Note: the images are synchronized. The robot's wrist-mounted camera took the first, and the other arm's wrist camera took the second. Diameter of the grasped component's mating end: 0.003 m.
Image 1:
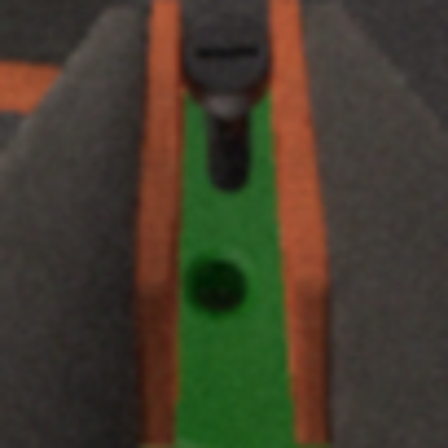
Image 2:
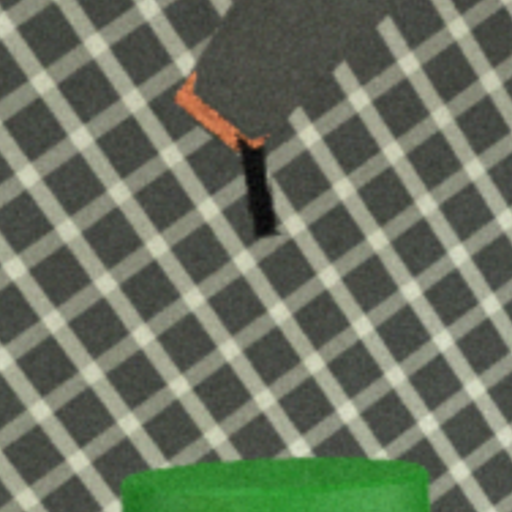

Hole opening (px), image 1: (220, 284)
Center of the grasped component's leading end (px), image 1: (229, 175)
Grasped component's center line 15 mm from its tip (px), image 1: (227, 72)
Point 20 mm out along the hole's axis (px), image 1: (226, 211)
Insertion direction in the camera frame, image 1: [-0.02, 0.42, 0.91]
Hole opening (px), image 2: (295, 473)
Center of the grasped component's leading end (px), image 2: (266, 237)
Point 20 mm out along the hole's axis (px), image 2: (287, 259)
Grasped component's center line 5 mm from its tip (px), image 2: (257, 183)
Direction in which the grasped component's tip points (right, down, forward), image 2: [0.17, 0.98, 0.13]
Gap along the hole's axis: 22.1 mm
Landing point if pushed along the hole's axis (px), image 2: (275, 474)
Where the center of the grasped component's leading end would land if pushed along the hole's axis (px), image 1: (222, 259)
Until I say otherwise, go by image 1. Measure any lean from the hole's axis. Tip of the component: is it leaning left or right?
Right.
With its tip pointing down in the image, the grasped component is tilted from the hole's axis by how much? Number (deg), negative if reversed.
8
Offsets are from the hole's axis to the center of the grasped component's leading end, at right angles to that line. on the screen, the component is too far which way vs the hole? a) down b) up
b
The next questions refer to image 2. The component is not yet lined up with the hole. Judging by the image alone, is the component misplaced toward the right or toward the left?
Toward the left
